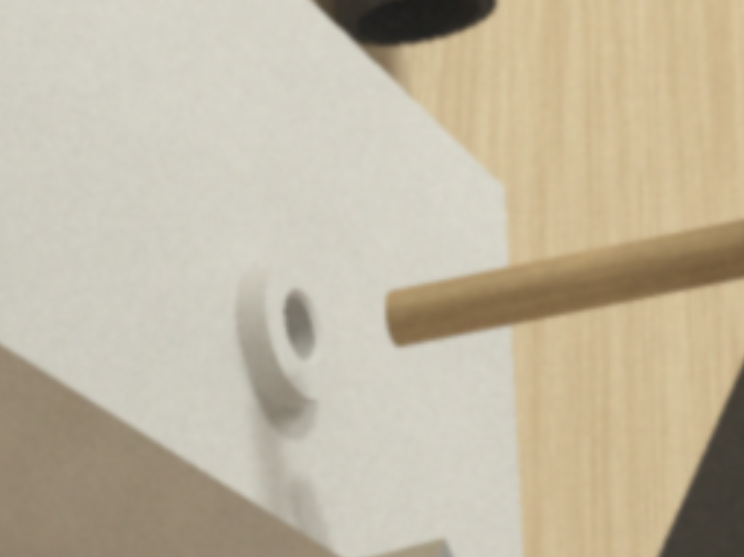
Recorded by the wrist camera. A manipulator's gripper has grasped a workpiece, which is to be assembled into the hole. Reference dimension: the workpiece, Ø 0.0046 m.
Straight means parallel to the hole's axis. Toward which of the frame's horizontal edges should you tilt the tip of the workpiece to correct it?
Toward the bottom edge

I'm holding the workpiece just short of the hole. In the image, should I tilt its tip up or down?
Down

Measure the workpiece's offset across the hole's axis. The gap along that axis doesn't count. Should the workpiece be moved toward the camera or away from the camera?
away from the camera

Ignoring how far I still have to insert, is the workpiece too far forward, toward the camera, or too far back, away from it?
It's too far forward.

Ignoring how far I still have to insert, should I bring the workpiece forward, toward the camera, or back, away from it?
I should bring it back.

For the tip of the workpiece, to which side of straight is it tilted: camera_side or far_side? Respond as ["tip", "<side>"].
["tip", "camera_side"]

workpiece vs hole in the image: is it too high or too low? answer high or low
low

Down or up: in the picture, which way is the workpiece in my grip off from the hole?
down

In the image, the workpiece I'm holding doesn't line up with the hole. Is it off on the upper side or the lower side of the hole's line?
lower
